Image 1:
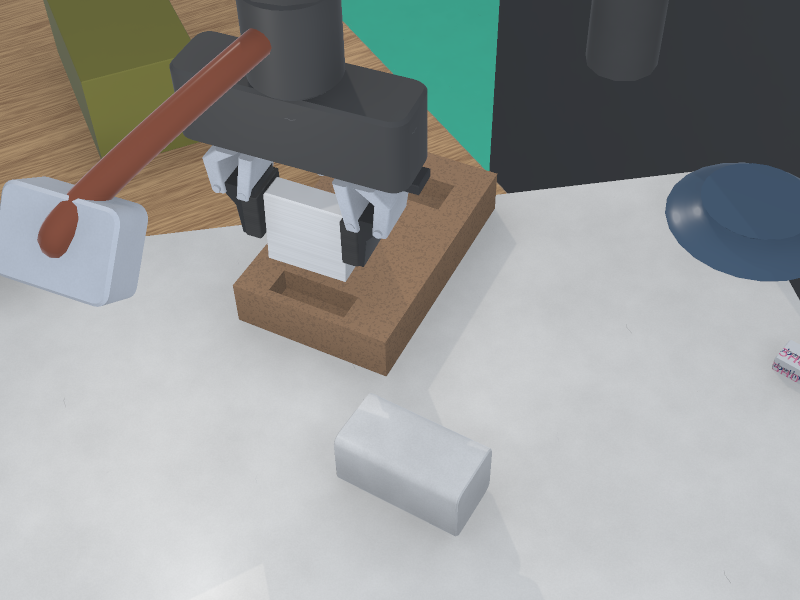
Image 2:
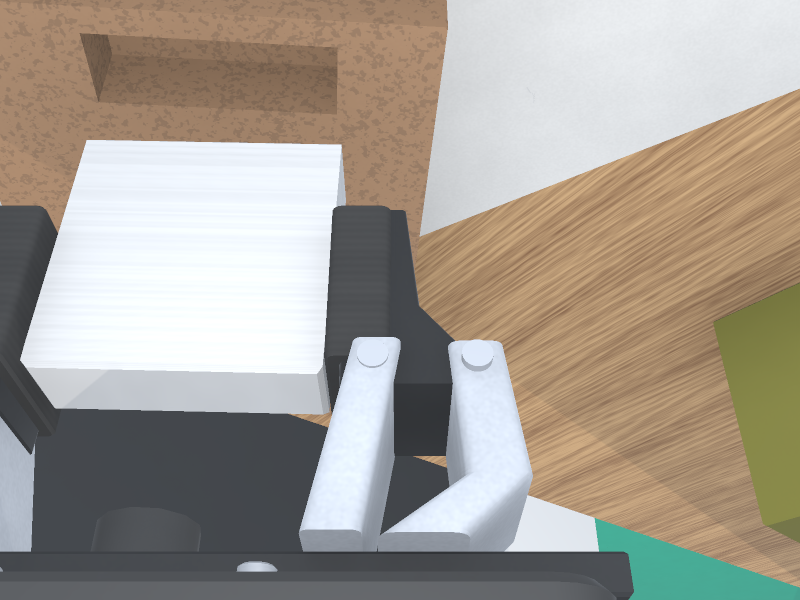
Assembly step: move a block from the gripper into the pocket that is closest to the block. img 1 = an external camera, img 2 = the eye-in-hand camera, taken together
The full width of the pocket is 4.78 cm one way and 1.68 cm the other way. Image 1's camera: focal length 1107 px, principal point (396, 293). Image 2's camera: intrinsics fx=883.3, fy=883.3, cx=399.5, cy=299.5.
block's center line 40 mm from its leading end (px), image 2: (188, 349)
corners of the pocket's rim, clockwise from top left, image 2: (79, 33), (337, 47), (336, 114), (98, 102)
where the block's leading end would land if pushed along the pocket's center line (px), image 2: (231, 104)
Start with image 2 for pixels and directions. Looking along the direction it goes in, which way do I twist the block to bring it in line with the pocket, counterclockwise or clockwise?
Twist it 4° clockwise.
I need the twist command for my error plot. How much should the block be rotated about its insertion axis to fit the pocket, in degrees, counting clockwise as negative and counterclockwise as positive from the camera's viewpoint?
-4°
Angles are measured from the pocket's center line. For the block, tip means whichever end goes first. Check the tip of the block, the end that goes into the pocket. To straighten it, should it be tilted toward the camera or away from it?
Away from it
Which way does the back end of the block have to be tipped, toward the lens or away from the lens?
Toward the lens
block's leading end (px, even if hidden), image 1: (313, 261)
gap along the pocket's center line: 17.6 mm
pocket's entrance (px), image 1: (313, 293)
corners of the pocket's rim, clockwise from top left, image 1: (284, 270), (358, 297), (343, 317), (268, 289)
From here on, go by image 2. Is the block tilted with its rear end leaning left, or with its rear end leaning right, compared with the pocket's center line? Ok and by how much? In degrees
left, 1 deg
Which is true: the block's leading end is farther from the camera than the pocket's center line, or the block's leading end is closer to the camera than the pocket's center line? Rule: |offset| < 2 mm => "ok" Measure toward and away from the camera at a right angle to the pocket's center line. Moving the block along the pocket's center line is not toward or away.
farther
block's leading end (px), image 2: (221, 167)
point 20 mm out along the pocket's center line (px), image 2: (200, 149)
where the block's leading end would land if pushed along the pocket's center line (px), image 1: (315, 283)
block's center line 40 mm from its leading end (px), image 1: (310, 207)
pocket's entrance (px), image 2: (214, 75)
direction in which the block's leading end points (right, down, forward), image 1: [-0.02, 0.69, 0.72]
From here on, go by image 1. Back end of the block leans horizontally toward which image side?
Right
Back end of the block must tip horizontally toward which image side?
Left
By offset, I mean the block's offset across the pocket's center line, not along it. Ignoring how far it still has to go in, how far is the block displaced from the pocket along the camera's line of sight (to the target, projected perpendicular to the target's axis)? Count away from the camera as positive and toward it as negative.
+7.4 mm
